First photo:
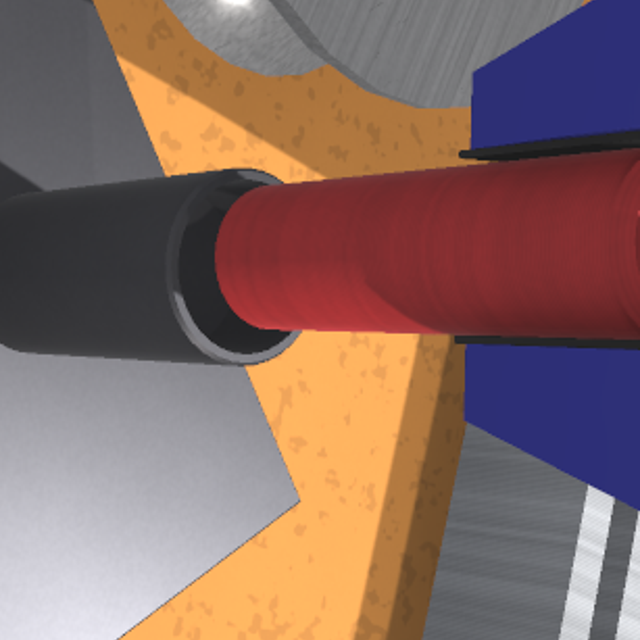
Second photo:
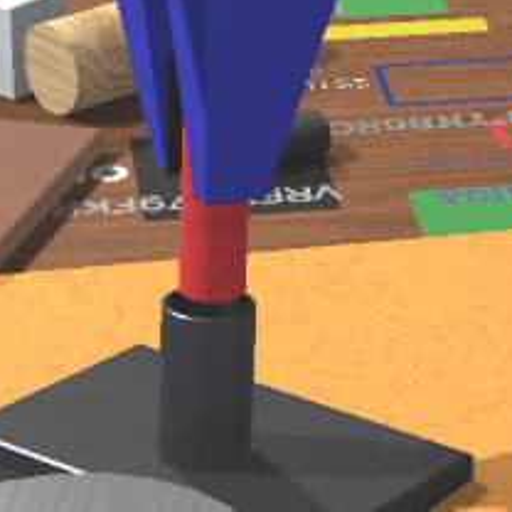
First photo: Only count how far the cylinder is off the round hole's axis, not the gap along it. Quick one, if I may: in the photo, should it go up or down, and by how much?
Down, 0.9 mm
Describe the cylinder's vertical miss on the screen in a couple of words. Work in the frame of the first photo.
Too far up
